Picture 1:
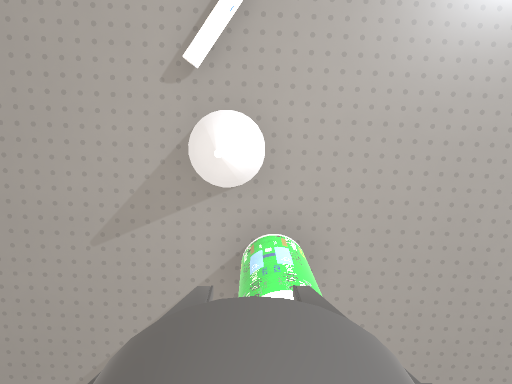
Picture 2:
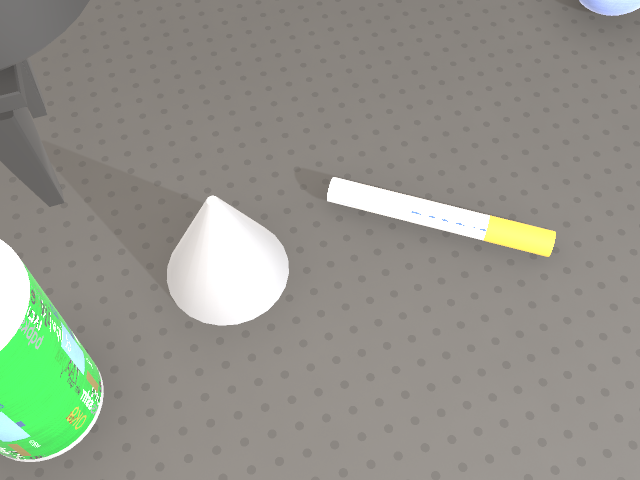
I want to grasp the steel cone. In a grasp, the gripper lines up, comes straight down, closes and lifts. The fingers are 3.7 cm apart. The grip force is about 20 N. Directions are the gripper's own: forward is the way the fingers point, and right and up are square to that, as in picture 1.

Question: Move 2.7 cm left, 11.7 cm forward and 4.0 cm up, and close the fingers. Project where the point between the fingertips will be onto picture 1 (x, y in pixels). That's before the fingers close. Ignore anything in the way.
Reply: (219, 174)

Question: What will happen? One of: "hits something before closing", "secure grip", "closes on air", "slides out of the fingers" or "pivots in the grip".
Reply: closes on air

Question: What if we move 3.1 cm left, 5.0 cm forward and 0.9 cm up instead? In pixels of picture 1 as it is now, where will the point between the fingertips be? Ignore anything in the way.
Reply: (202, 237)

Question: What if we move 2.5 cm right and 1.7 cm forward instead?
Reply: (301, 274)
